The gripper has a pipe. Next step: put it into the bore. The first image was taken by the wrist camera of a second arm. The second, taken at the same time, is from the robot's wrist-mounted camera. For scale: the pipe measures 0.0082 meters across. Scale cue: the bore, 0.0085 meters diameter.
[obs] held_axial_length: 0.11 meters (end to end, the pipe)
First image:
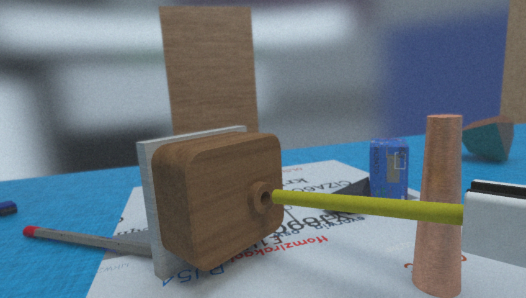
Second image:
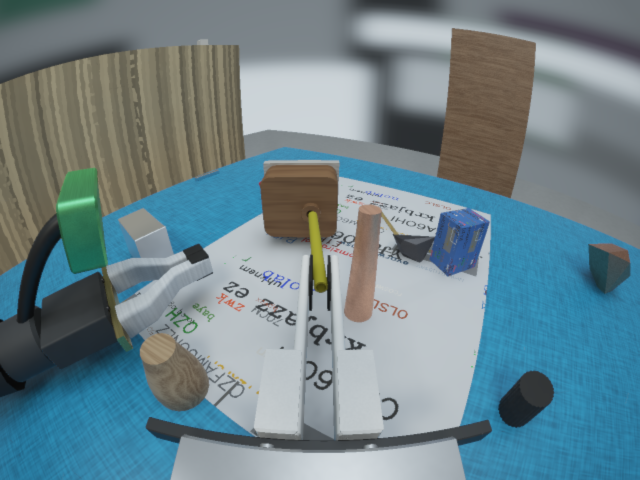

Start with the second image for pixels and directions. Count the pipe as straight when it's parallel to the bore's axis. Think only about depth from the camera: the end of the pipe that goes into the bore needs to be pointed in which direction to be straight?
Toward the camera
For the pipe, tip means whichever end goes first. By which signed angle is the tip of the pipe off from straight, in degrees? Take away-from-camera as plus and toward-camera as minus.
+5°
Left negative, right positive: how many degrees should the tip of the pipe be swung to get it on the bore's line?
4°
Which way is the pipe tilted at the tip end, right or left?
Left
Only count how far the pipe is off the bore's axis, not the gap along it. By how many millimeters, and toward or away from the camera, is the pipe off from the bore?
2.1 mm toward the camera.
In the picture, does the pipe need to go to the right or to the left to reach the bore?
It needs to go to the left.
